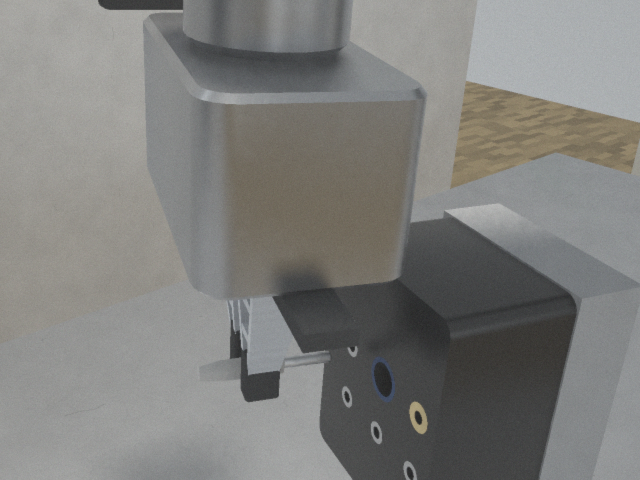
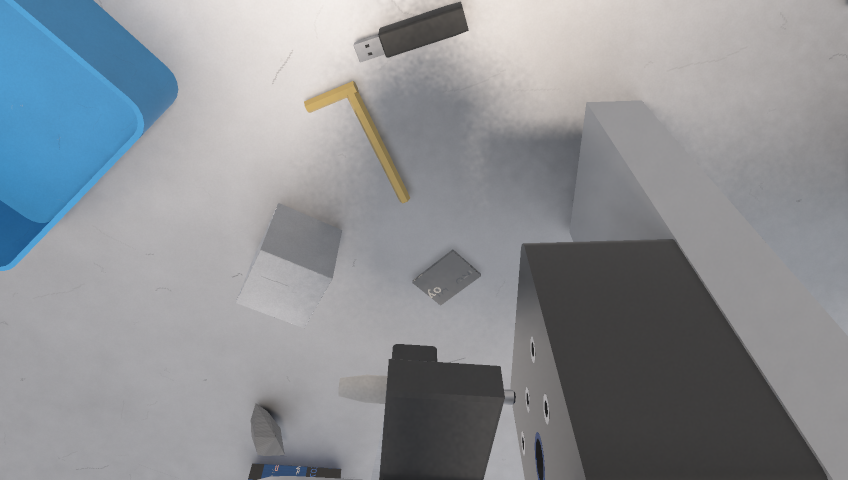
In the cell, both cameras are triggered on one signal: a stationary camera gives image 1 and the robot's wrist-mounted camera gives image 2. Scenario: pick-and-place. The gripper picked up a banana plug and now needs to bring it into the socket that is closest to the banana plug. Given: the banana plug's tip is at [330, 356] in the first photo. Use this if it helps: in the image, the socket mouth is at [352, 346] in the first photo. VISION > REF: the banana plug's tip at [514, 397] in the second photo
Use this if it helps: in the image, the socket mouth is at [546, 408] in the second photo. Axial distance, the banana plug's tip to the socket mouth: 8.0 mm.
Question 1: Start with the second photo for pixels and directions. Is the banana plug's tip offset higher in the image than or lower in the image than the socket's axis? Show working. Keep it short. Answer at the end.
Tip at [514, 397], socket at [546, 408]
Gap along the axis ≈ 8.0 mm
Pushed straight in, it lands at [544, 396]
Its miss has a component of 12.1 px up in the image
Scale that way ≈ 3.92 px/mm
Offset = 12.1 / 3.92 = 3.1 mm
So: higher

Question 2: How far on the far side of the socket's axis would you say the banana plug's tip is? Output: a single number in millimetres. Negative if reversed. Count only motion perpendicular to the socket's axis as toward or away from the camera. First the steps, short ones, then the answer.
The second photo: tip at [514, 397], socket at [546, 408]
The first photo: tip at [330, 356], socket at [352, 346]
Let g be the gap along the axis, d the offset away from the second photo's camera, and s the offset downward in the second photo
s ≈ -3.1 mm
In the second photo it looks 8.1 mm out along the axis: 0.98 g + 0.18 d = 8.1
In the first photo it looks 2.0 mm across the axis (down is positive): 0.97 d - 0.25 s = 2.0
Solving: g = 8.0 mm, d = 1.3 mm
So: 1.3

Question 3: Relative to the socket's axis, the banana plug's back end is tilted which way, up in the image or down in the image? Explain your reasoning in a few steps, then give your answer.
Tip at [514, 397]
30 mm back along its center line: [402, 390]
If it were straight, that would be at [402, 400]
The difference has a component of 9.7 px up in the image
At about 3.88 px/mm, that's 9.7 / 3.88 = 2.5 mm
Its back end leans asin(2.5 / 30) = 5° that way, so its tip points down in the image
So: up

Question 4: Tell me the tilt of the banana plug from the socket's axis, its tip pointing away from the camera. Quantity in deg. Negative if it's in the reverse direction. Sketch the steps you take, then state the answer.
If it were straight, the banana plug would be seen about 83° from end-on
It's seen about 78° from end-on
Its back end leans 83 - 78 = 5° towards the camera, so its tip points away from the camera
So: 5
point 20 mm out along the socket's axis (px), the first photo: [301, 356]
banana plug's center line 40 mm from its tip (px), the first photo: [218, 371]
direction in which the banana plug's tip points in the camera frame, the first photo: [0.94, -0.08, 0.32]
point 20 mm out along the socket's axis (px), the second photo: [470, 410]
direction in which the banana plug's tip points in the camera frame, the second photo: [1.00, 0.07, 0.05]
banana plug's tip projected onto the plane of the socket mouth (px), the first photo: [350, 352]
